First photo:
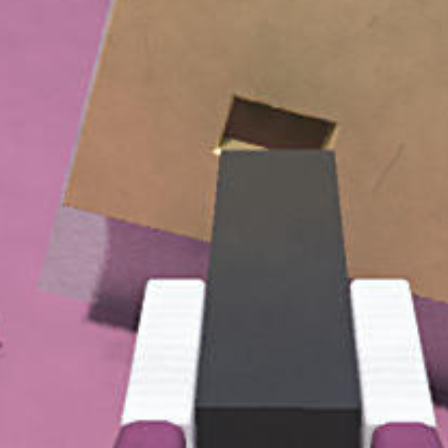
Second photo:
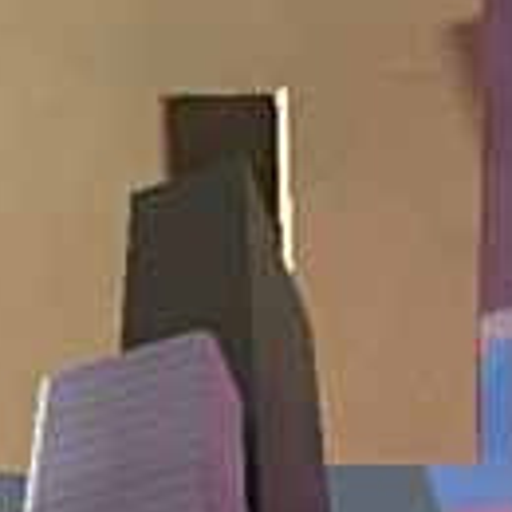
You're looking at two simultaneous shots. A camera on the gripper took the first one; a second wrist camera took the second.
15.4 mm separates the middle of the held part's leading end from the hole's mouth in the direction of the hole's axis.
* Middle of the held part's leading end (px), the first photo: (277, 178)
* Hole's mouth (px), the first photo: (276, 138)
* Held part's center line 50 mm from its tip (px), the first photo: (277, 374)
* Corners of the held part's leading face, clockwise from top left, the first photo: (220, 150), (334, 149), (333, 205), (221, 205)
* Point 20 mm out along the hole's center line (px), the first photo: (277, 191)
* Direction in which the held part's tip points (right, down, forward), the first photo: [0.02, -0.42, 0.91]
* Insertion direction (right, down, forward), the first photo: [0.02, -0.40, 0.92]
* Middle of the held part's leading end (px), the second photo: (222, 260)
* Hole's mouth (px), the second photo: (224, 184)
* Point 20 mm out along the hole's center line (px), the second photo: (222, 285)
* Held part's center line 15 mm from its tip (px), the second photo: (224, 346)
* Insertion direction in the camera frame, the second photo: [0.04, -0.42, 0.91]
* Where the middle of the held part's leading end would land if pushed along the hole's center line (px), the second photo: (224, 185)
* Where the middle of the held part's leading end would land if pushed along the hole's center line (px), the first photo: (276, 137)
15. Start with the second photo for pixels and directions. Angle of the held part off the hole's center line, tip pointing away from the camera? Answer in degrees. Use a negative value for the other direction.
0
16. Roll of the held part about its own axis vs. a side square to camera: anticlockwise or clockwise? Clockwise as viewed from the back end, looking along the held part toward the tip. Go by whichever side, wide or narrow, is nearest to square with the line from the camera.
Anticlockwise
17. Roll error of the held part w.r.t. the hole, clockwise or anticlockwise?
Anticlockwise
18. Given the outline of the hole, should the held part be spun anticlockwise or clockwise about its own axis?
Clockwise
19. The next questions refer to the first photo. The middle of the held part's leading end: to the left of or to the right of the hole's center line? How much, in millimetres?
0.0 mm
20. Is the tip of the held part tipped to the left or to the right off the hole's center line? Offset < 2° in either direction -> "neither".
neither
